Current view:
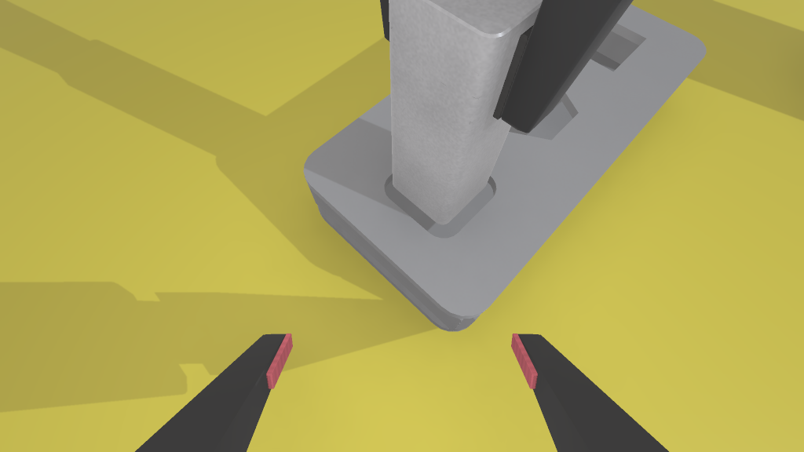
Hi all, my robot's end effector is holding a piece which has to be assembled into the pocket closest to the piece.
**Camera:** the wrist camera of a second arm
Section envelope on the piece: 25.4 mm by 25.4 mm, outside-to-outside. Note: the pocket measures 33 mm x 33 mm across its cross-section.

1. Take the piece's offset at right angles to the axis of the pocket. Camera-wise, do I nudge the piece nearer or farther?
farther
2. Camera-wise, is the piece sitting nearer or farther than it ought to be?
nearer
